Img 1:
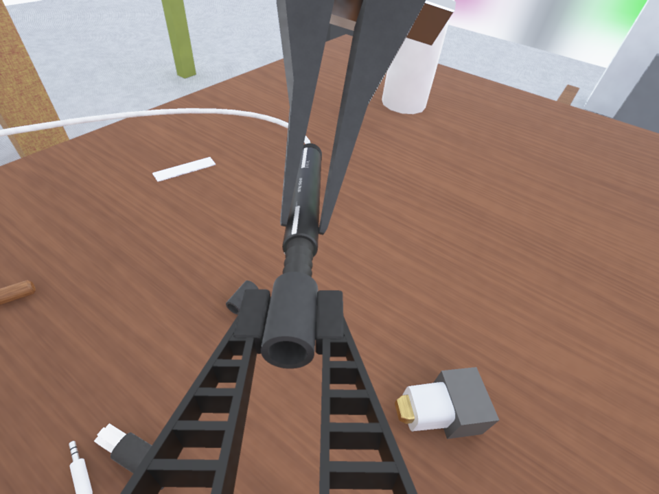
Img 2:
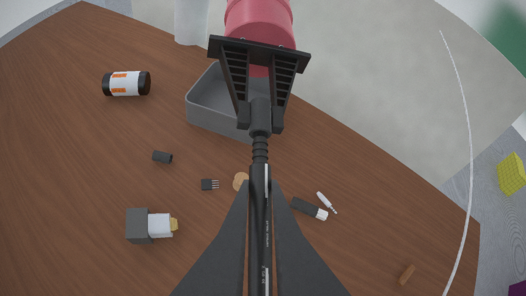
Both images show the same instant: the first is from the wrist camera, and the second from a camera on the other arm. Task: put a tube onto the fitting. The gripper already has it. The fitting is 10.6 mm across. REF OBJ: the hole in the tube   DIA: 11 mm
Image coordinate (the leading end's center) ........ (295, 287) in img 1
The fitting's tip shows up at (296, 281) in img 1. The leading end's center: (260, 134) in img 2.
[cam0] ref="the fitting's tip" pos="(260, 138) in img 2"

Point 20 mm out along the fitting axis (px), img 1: (291, 325)
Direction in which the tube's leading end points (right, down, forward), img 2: [-0.01, 0.90, -0.44]

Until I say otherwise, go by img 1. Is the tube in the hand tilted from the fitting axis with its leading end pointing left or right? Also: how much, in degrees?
1 degree right
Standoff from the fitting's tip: 3 mm
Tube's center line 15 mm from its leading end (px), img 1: (291, 322)
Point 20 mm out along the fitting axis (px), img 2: (260, 113)
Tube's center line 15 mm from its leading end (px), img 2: (260, 116)

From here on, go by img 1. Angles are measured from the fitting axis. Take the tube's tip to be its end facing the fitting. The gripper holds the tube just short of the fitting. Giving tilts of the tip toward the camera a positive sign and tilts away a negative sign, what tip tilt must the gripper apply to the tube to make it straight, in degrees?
-2°
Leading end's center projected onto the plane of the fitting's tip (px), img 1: (296, 281)
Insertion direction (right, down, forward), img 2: [0.00, 0.91, -0.40]
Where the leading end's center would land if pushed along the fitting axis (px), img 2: (260, 138)
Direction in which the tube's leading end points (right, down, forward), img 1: [0.02, -0.62, 0.79]

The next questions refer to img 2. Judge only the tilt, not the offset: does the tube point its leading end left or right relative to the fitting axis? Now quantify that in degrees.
0 degrees
